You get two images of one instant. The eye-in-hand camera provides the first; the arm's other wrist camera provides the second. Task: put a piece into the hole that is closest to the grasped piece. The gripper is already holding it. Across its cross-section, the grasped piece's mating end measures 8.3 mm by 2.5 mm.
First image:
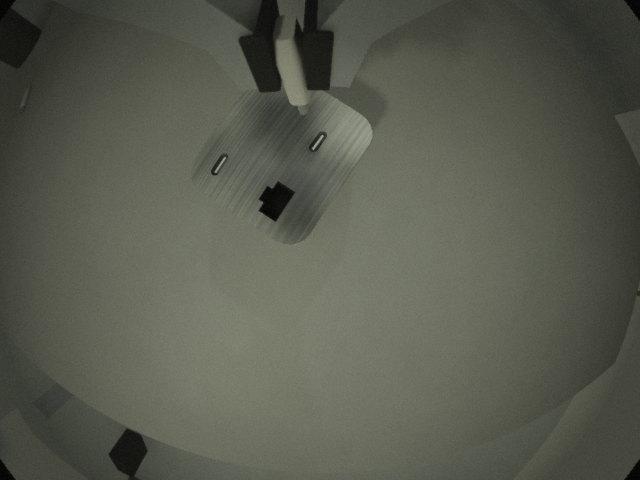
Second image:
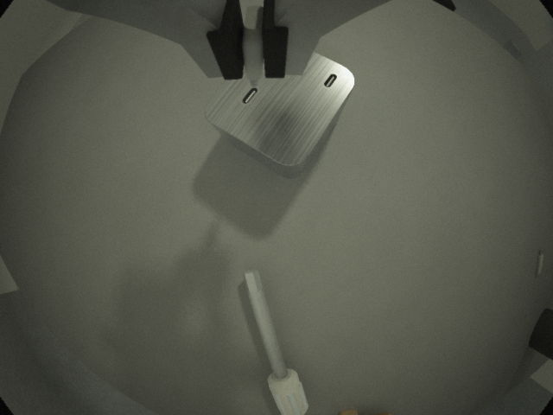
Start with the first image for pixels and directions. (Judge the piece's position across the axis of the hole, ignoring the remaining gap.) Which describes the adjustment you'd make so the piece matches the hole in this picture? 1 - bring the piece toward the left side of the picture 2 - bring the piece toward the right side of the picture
2
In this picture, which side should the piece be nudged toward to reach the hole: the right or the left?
It should be nudged toward the right.
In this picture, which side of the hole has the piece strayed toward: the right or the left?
It has strayed toward the left.
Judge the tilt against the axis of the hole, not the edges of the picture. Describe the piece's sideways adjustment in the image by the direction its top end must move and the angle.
Right, 10°
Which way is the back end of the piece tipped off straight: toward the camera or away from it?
The back end is tipped away from the camera.
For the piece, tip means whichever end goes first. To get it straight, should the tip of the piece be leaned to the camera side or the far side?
Lean it 5° to the far side.
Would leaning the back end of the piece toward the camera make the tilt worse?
No
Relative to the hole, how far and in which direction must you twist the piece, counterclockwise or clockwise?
Twist it 33° clockwise.
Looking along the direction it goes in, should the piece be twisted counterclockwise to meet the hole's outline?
No.
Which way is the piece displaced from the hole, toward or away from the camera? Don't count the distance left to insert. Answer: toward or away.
away
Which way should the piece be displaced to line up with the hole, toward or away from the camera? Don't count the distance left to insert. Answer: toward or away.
toward
